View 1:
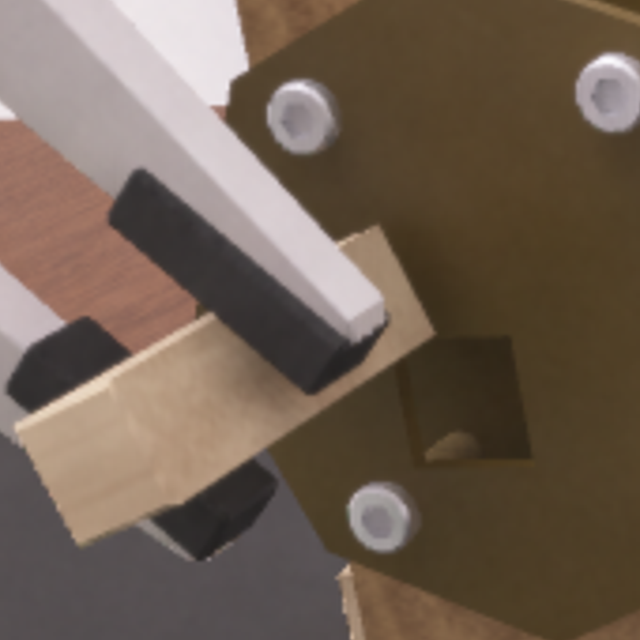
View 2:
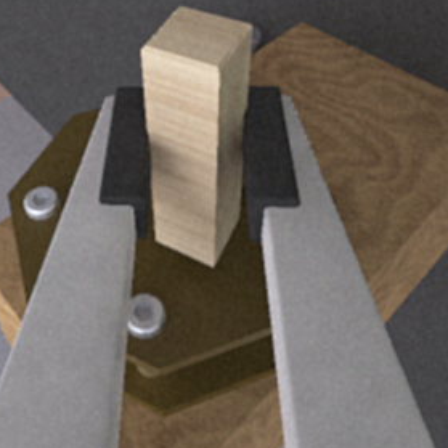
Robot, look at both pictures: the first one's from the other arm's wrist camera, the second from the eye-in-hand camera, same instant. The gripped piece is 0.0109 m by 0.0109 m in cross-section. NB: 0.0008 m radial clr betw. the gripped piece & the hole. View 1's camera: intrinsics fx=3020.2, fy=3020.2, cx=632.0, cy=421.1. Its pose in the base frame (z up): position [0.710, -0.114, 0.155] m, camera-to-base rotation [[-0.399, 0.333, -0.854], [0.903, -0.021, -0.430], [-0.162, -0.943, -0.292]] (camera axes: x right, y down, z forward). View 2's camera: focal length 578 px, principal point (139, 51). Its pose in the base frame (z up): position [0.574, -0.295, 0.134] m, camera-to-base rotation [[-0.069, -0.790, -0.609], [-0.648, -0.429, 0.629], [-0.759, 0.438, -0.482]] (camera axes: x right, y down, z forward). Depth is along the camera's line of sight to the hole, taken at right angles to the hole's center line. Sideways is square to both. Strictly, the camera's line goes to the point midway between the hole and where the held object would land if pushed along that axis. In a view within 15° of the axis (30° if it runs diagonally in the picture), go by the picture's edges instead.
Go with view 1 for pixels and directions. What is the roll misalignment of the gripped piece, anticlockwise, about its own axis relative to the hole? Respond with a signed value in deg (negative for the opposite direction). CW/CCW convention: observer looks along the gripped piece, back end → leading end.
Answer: 19.5
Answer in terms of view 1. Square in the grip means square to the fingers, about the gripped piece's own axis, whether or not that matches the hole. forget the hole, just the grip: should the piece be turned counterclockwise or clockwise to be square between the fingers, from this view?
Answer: counterclockwise
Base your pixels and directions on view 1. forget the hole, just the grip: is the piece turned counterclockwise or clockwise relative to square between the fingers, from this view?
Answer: clockwise
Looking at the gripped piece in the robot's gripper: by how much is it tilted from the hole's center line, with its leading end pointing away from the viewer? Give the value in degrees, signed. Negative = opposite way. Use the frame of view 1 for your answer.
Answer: -0.4
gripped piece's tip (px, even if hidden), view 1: (363, 299)
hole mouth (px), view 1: (461, 403)
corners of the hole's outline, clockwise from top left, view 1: (388, 340), (510, 335), (534, 467), (413, 469)
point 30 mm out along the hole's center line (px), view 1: (297, 523)
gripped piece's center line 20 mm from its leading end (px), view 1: (247, 370)
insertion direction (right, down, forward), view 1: [0.40, -0.33, 0.85]
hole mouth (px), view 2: (217, 189)
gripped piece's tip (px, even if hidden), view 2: (198, 230)
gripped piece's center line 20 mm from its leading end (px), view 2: (197, 154)
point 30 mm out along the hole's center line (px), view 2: (219, 72)
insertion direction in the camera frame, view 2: [0.07, 0.79, 0.61]
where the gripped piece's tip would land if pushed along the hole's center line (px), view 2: (198, 242)
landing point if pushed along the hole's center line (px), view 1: (381, 287)
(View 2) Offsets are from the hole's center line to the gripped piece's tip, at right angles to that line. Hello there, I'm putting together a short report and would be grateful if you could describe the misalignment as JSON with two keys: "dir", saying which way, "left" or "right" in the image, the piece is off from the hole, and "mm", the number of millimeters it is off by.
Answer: {"dir": "left", "mm": 3.5}
